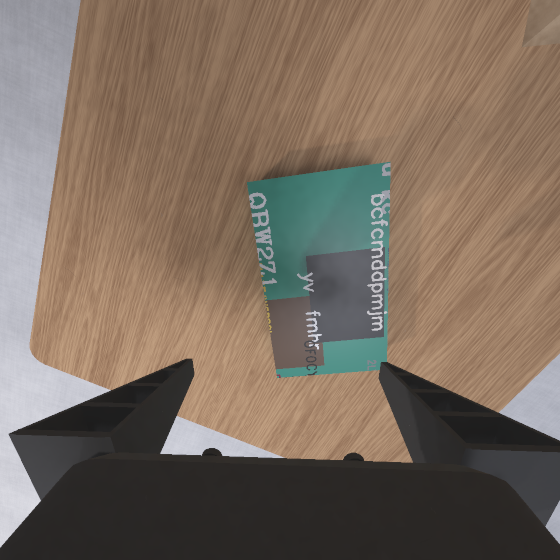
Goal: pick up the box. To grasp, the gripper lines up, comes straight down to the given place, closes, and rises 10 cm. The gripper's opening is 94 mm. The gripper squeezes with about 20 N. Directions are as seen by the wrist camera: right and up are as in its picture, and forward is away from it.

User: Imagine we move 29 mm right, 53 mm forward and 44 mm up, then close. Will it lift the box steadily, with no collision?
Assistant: Yes

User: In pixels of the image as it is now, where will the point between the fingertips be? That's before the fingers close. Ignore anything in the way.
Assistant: [322, 281]
